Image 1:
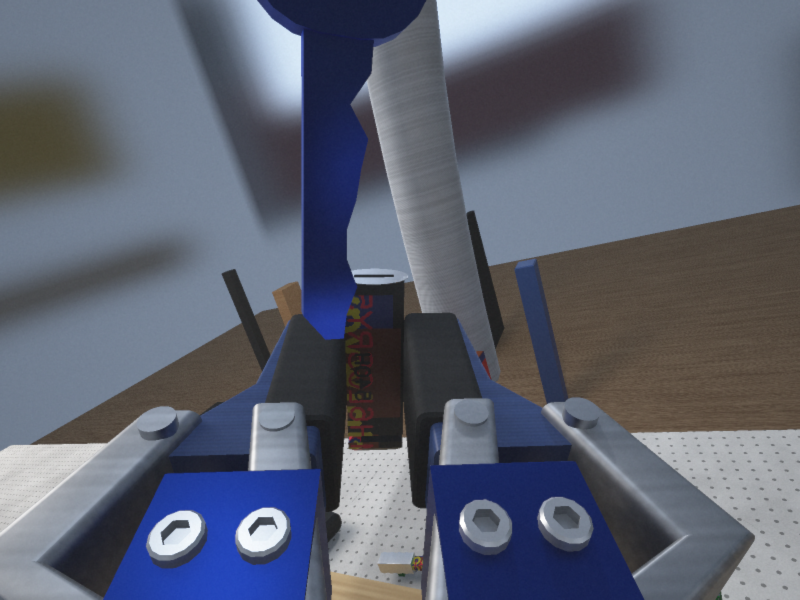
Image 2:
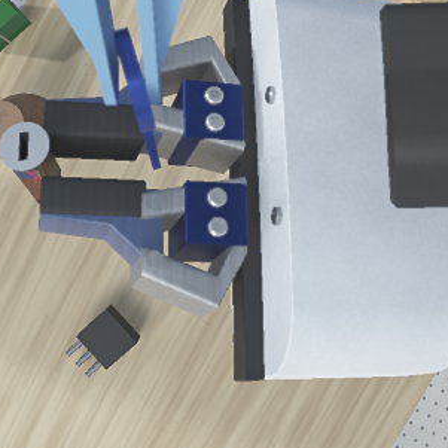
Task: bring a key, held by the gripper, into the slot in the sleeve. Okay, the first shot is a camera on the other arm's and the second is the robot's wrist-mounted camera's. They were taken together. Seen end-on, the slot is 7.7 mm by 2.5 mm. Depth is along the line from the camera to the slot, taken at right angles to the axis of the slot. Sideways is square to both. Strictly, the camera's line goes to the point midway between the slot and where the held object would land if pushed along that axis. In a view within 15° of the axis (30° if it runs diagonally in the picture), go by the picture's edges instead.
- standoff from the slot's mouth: 0.2 mm
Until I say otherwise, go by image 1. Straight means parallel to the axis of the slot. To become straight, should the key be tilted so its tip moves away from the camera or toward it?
It should be tilted so its tip moves away from the camera.
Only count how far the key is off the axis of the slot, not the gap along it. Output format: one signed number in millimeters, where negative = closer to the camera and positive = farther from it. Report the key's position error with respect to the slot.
-33.1
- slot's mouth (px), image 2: x=23, y=146
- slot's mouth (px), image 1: x=374, y=276
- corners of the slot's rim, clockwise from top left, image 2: x=19, y=132, x=29, y=131, x=27, y=160, x=18, y=160
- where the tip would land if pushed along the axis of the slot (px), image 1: x=333, y=338
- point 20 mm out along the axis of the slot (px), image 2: x=4, y=116
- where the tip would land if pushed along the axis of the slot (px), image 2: x=154, y=160
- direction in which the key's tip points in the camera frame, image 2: [0.08, 0.22, 0.97]
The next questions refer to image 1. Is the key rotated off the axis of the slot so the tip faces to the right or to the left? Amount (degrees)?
left, 3°
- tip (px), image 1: x=333, y=336
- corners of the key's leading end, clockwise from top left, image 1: x=322, y=334, x=340, y=333, x=343, y=338, x=325, y=339
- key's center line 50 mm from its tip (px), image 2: x=128, y=59
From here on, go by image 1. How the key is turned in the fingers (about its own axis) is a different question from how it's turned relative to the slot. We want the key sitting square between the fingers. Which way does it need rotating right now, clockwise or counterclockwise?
It needs rotating clockwise, by 15°.
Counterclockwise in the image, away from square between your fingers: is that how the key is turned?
Yes
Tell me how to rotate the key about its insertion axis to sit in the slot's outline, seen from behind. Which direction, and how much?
Clockwise, 15 degrees
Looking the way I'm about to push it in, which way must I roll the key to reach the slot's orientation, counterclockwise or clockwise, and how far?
Clockwise, 15°.
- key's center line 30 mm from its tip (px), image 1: x=337, y=65
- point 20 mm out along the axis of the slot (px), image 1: x=373, y=168
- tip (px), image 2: x=154, y=160
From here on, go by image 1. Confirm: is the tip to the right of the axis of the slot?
no
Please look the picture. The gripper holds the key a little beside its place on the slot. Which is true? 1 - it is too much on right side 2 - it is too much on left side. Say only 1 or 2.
2
